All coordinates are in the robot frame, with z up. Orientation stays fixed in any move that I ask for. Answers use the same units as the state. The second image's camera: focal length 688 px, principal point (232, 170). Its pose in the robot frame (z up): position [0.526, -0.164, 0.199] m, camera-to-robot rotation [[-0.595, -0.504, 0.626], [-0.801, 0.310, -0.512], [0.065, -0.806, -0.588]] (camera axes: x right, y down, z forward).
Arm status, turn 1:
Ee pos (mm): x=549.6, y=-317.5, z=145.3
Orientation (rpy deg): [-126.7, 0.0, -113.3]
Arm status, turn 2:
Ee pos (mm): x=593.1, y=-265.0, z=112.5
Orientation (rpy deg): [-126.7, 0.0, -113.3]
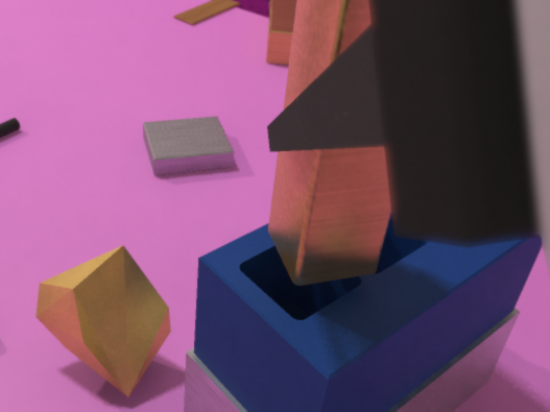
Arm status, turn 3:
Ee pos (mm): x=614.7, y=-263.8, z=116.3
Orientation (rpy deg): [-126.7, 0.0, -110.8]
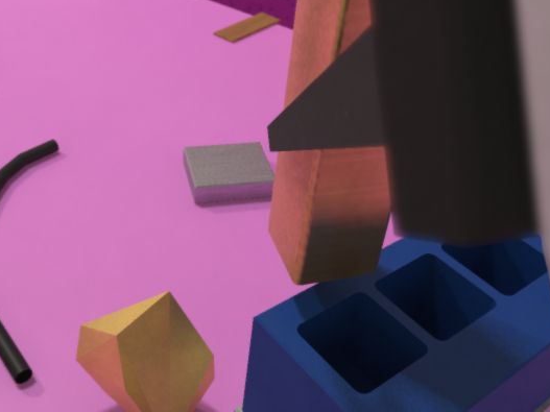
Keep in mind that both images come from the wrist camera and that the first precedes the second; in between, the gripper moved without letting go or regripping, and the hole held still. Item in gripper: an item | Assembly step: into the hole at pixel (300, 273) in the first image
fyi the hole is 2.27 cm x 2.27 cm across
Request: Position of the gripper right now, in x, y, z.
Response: x=614.7, y=-263.8, z=116.3
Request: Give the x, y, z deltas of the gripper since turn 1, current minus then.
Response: x=65.1, y=53.7, z=-29.0
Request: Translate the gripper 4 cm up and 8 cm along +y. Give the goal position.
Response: x=614.7, y=-183.8, z=156.3
